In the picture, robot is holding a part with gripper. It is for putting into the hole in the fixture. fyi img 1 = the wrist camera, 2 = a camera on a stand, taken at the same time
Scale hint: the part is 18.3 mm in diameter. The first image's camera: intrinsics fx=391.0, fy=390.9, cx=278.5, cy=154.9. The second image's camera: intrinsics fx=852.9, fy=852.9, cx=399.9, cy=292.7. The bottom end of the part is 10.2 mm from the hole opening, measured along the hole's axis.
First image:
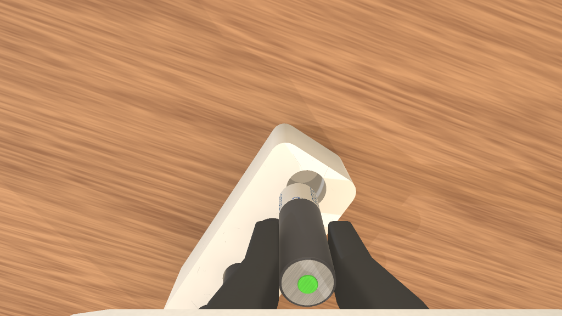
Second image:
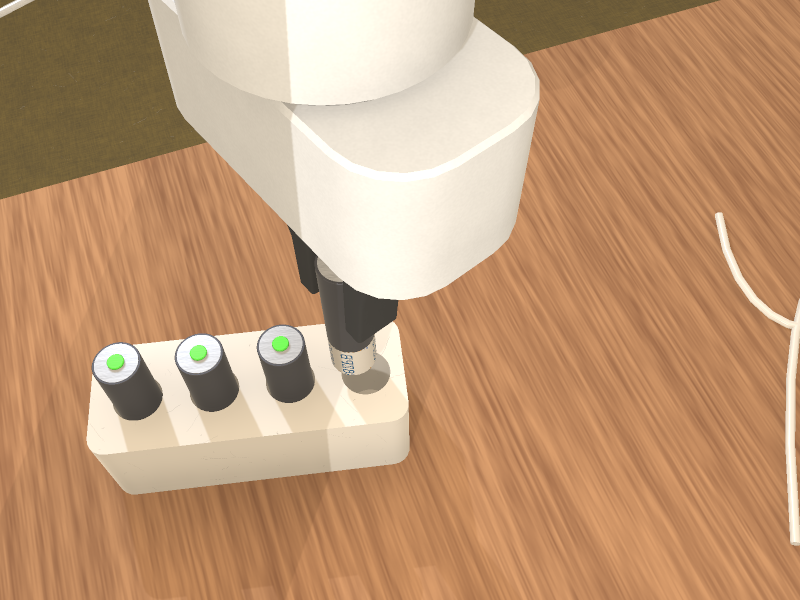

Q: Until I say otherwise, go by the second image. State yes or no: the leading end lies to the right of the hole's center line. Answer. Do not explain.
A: No
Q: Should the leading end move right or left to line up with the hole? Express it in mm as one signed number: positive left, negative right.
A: -4.0
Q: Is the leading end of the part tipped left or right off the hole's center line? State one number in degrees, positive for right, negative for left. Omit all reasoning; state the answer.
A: 0.0
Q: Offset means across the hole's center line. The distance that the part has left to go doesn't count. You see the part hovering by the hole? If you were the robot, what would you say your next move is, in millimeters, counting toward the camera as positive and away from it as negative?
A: +2.8 mm
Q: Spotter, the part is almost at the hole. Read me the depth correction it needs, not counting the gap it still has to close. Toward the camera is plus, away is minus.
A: +2.8 mm
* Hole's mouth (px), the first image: (306, 189)
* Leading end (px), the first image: (298, 200)
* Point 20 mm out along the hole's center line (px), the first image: (309, 205)
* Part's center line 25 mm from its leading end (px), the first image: (300, 225)
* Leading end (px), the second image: (353, 355)
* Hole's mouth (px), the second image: (365, 372)
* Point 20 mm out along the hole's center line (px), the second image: (363, 348)
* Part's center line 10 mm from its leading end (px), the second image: (352, 342)
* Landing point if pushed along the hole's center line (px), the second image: (355, 367)
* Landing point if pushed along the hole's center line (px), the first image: (297, 192)
